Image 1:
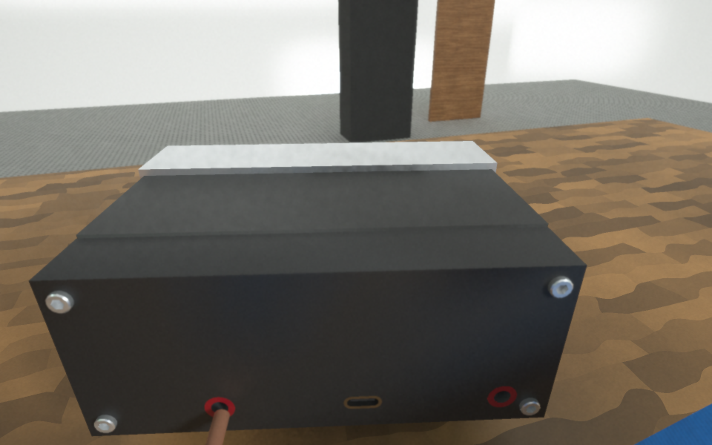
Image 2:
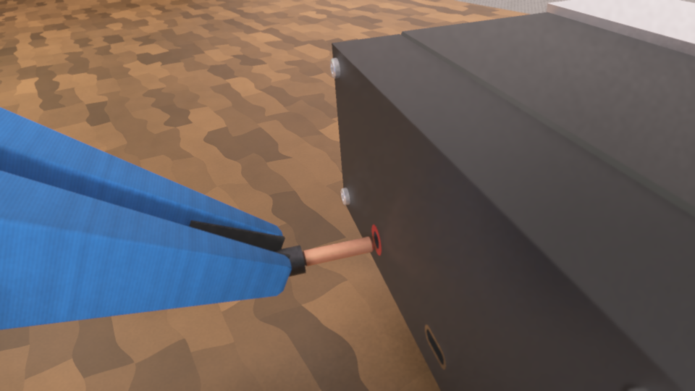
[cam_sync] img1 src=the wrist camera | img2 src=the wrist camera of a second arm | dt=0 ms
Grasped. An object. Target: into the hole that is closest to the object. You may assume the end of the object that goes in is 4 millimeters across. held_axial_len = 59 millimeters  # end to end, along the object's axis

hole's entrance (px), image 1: [219, 407]
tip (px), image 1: [222, 412]
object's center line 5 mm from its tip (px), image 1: [218, 429]
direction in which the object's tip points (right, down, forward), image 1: [-0.04, -0.45, 0.89]
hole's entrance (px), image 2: [376, 239]
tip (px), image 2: [372, 243]
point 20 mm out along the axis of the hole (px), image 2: [299, 255]
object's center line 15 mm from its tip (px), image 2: [314, 256]
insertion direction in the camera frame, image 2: [0.97, -0.18, 0.18]
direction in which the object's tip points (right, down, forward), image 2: [0.97, -0.19, 0.16]
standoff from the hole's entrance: 1.4 mm
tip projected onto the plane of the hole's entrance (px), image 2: [377, 242]
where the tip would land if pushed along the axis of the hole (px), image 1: [223, 408]

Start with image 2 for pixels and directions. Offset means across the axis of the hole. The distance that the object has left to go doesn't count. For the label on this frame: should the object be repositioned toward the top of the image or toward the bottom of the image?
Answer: Top

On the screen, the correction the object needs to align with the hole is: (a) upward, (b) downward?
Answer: (a) upward
